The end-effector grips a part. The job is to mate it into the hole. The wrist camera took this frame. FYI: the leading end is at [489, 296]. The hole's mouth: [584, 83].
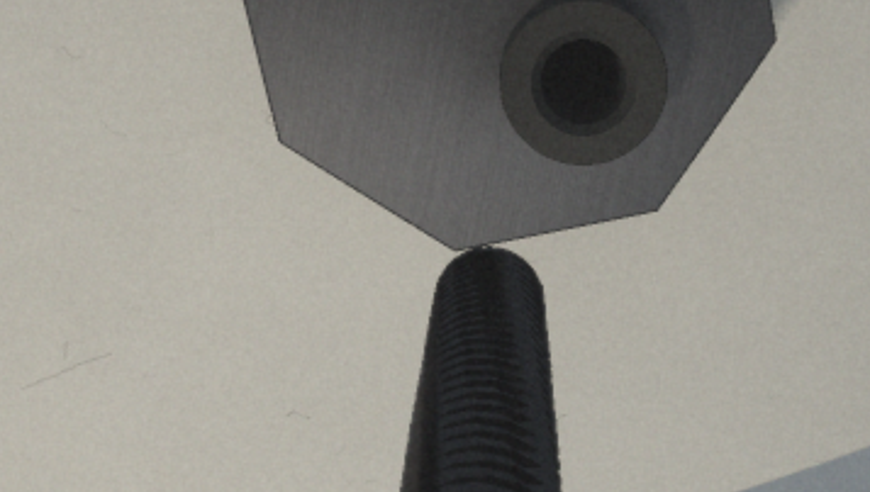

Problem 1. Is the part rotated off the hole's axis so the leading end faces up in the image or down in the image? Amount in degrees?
0°
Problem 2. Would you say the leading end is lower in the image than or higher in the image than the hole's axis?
lower
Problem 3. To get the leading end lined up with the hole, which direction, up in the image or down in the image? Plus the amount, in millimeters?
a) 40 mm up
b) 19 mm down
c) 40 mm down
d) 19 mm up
d
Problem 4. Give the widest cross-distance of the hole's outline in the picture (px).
87
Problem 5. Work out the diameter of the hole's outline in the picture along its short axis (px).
85
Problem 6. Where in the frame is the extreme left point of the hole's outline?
[540, 83]
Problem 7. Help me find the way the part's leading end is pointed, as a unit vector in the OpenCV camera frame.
[0.03, -0.26, 0.97]
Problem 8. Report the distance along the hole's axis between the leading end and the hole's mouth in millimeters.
Can't tell exactly from nearly end-on: roughly 59 to 82 mm. A look from the side would help.
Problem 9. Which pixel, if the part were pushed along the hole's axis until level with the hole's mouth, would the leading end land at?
[493, 175]
